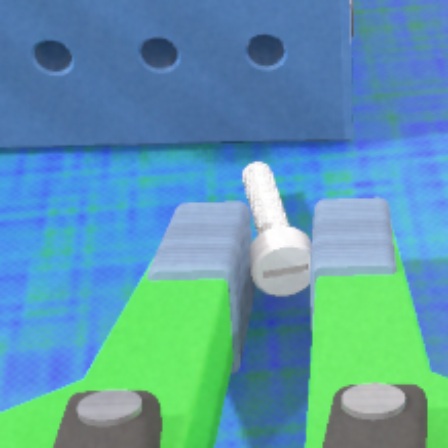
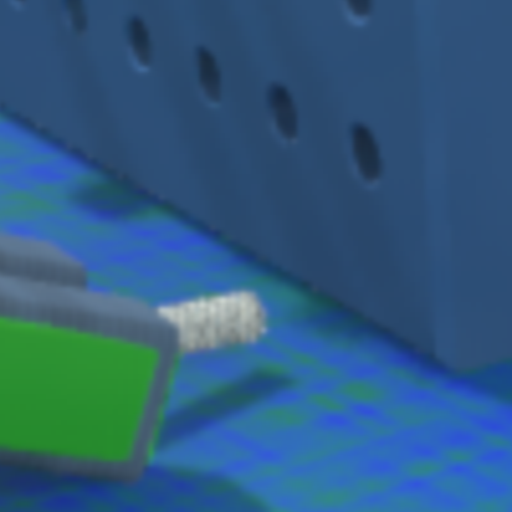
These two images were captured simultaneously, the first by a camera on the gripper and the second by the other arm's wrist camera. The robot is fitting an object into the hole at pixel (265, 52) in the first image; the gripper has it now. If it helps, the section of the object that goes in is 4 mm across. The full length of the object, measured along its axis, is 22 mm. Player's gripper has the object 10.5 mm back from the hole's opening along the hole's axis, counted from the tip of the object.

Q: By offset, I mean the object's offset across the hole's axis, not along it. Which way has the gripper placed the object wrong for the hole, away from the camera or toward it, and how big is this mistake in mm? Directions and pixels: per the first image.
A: Away from the camera, 12 mm.
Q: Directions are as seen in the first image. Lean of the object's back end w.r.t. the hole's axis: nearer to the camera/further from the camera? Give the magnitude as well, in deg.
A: 10° nearer
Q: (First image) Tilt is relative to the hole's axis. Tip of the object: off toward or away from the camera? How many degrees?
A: Away, 10°
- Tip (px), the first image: (256, 175)
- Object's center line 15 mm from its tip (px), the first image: (275, 238)
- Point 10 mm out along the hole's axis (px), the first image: (261, 98)
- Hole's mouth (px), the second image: (363, 155)
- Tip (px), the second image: (249, 316)
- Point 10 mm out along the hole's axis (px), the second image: (254, 181)
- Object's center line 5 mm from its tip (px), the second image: (201, 325)
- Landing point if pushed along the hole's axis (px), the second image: (362, 287)
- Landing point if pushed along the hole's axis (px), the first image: (260, 126)
